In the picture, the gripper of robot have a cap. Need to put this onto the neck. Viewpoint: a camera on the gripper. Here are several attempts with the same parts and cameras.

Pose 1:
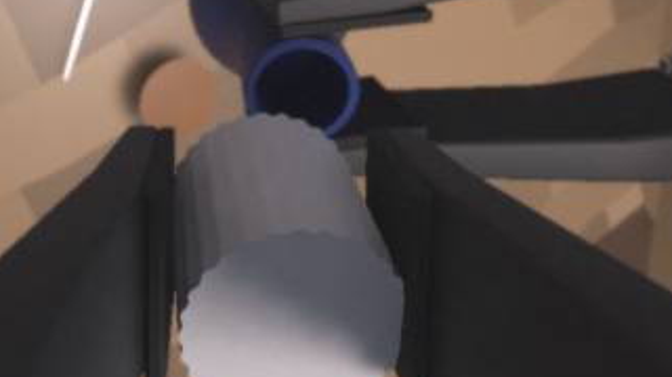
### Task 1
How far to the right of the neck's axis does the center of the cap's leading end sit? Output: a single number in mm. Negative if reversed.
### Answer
-9
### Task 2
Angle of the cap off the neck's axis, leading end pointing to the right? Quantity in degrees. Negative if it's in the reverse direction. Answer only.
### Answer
-2

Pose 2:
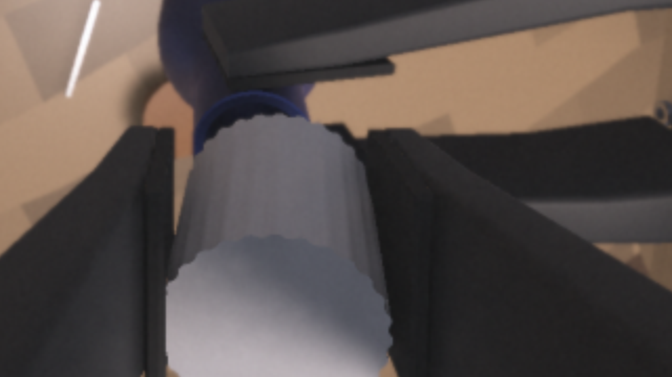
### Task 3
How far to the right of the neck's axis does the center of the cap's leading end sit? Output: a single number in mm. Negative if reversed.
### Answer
+2
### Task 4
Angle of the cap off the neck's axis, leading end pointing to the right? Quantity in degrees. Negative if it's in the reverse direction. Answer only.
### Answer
+5
